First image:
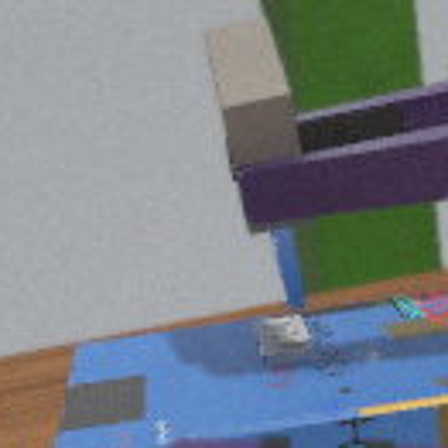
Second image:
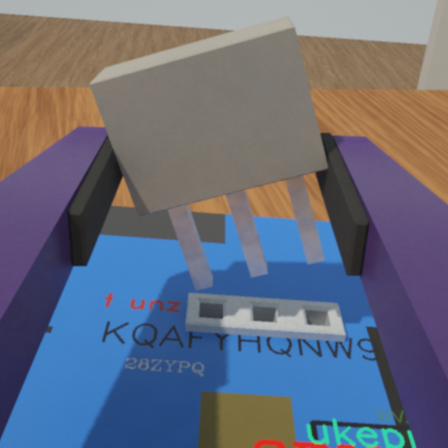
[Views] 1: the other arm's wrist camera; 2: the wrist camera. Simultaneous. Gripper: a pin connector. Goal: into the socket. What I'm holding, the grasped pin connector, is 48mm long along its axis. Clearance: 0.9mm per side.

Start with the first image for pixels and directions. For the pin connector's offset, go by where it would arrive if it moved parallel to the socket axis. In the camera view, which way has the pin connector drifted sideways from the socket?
To the right
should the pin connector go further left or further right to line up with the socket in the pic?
further left
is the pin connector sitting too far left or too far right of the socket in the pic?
too far right
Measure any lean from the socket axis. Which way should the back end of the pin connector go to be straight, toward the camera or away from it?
Away from the camera, by 21°.
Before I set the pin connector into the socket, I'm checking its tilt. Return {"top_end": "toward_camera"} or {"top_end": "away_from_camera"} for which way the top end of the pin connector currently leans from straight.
{"top_end": "toward_camera"}
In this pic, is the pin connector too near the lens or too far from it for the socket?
Too near
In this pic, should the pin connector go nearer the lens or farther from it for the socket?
Farther
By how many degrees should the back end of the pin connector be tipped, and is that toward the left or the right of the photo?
3°, toward the right.
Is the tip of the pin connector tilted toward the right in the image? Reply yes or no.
yes
